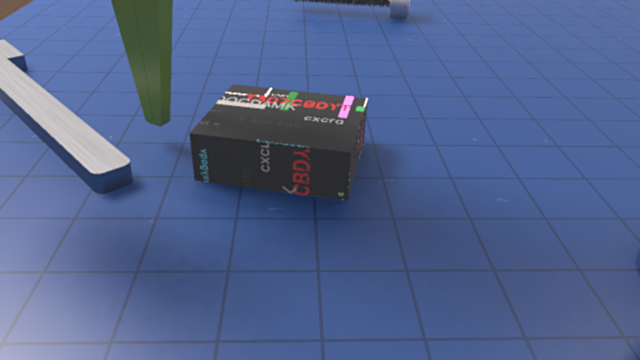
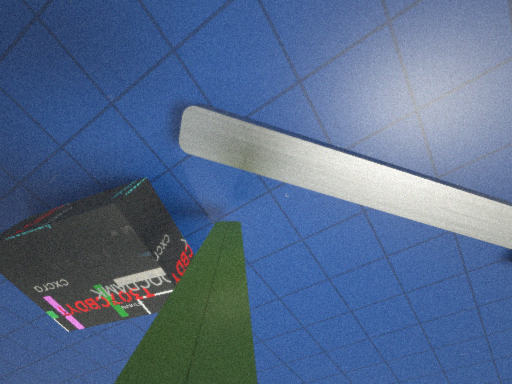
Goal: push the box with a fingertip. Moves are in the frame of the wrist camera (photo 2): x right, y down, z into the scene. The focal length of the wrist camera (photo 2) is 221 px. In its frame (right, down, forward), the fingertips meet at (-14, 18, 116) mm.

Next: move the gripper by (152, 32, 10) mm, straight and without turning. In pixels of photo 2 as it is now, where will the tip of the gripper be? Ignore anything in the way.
(498, 279)

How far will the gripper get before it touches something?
All the way

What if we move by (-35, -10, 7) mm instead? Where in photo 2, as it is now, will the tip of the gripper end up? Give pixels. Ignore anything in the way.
(167, 206)
